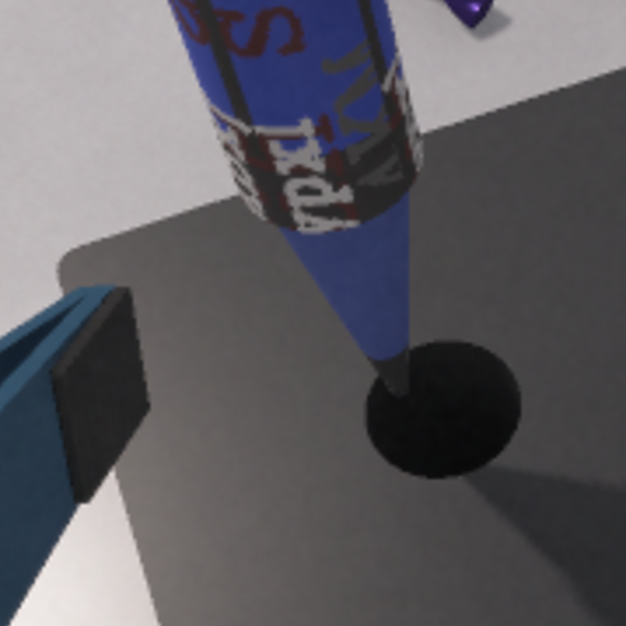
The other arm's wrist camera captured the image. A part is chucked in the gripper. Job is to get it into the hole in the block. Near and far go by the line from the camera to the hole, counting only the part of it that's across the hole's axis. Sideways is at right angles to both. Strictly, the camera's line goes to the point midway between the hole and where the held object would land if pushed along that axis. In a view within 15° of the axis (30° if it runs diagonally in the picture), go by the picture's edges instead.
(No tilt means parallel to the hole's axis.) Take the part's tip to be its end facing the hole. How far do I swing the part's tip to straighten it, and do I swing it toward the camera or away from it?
7°, away from the camera
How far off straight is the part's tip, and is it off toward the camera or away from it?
7°, toward the camera
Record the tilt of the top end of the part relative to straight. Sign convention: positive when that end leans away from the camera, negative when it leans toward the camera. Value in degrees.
7°
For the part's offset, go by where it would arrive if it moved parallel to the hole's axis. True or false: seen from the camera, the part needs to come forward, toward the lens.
False
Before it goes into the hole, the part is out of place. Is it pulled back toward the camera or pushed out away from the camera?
Pulled back
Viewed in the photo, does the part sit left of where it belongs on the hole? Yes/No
Yes
